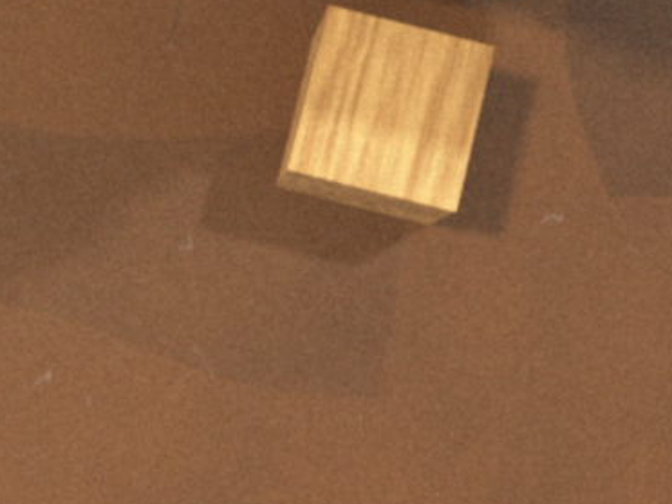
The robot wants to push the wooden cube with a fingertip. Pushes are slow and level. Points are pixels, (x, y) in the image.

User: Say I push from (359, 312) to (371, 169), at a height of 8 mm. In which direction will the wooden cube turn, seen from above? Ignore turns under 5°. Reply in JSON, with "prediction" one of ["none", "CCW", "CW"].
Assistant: {"prediction": "none"}
